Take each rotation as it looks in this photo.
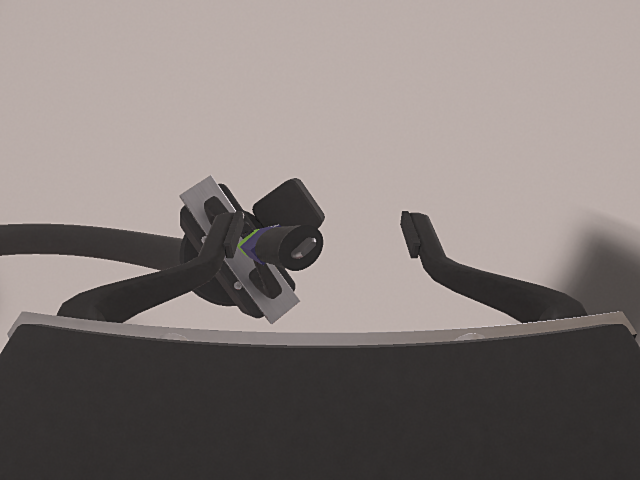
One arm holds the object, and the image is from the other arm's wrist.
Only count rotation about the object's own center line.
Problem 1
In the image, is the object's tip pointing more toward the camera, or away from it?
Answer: toward
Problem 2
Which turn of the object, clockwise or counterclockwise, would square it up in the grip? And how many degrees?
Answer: 6° clockwise
